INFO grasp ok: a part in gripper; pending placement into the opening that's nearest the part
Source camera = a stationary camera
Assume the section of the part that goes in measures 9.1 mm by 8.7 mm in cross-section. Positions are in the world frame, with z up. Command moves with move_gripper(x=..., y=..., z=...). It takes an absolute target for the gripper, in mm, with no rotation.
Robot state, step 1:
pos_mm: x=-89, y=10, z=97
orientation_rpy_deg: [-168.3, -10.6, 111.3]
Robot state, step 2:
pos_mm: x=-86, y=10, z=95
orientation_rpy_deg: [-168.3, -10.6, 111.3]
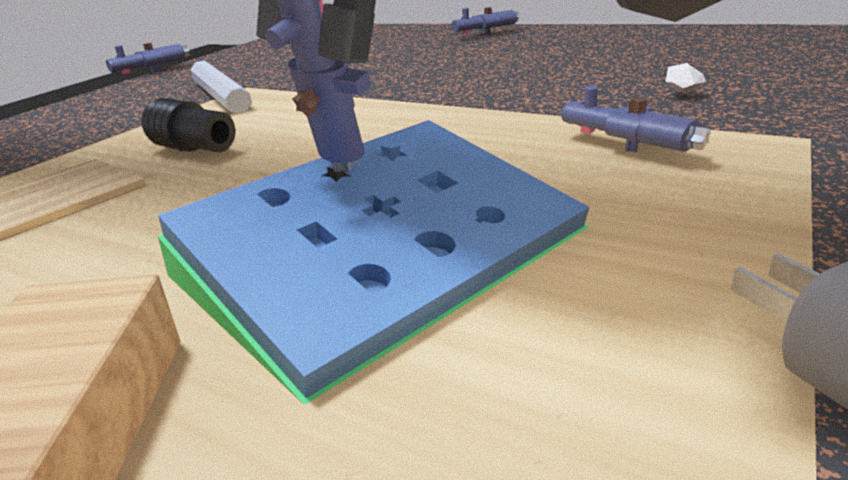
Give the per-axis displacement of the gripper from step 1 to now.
x=3, y=0, z=-2
